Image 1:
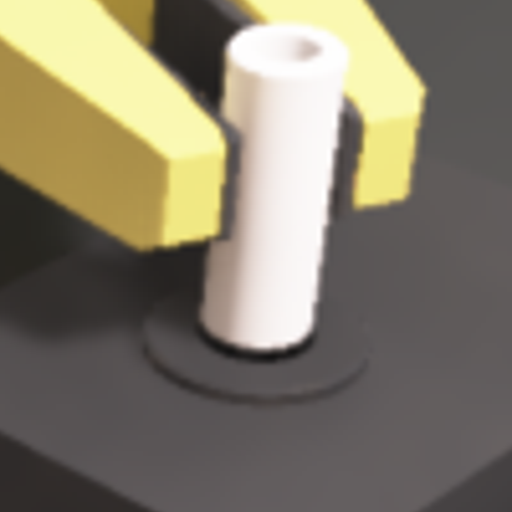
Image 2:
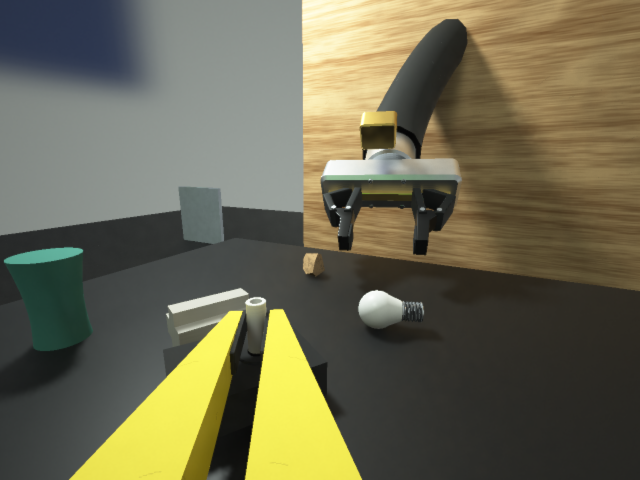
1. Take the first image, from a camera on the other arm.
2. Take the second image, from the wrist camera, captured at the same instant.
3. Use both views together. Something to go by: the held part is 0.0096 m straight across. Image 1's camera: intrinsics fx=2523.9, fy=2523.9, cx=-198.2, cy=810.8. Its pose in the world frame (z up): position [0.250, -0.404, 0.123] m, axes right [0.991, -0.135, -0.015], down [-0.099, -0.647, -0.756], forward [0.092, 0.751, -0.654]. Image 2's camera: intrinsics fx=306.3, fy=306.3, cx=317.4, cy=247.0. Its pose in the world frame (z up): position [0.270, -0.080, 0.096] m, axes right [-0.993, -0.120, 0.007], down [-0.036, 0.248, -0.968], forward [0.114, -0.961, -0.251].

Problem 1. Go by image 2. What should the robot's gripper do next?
It's lined up and straight, so slide it straight in.
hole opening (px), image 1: [256, 331]
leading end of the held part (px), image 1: [256, 319]
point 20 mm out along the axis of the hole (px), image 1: [280, 123]
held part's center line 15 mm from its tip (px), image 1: [274, 164]
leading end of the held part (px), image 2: [258, 348]
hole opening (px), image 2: [258, 350]
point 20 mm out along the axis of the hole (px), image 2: [256, 313]
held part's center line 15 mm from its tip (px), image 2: [256, 320]
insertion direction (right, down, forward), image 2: [-0.01, 0.97, 0.25]
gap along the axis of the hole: 1.2 mm
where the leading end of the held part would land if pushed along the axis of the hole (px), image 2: [258, 350]
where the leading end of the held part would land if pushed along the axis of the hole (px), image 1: [255, 331]
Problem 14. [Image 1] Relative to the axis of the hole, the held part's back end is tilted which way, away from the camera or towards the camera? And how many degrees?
0°
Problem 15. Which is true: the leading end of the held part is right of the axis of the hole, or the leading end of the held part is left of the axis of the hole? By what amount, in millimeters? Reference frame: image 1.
0.1 mm left
